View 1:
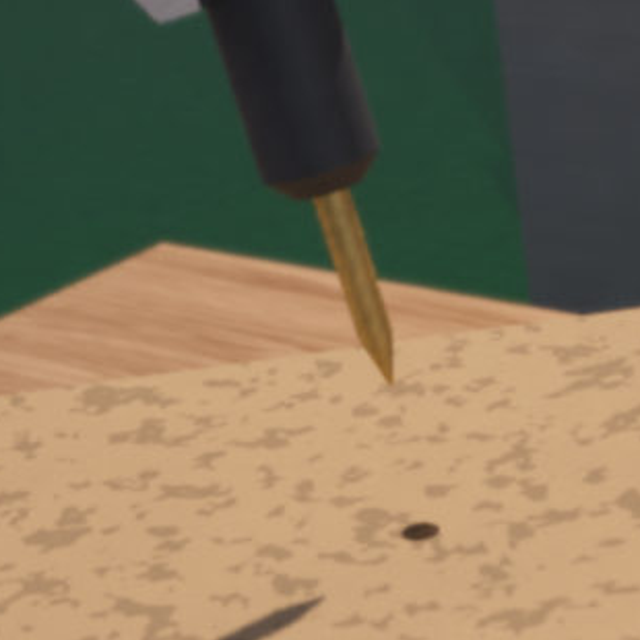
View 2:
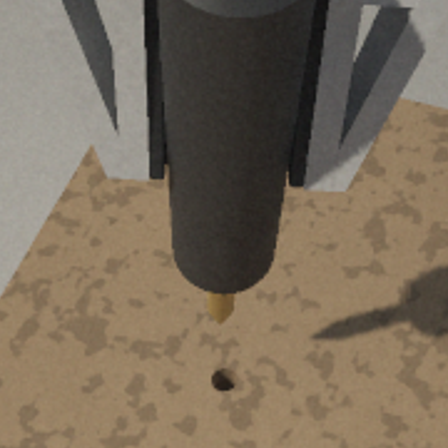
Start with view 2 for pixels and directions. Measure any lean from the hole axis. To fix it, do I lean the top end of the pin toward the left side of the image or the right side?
Left side
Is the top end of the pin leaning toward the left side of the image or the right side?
Right side
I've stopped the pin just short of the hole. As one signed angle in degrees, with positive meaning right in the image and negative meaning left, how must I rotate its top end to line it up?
-3.9°
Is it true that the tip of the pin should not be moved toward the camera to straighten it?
No
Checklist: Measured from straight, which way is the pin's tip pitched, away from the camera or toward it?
The tip is pitched 12.2° away from the camera.
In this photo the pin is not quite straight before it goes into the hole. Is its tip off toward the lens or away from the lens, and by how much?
Away from the lens, 12.2°
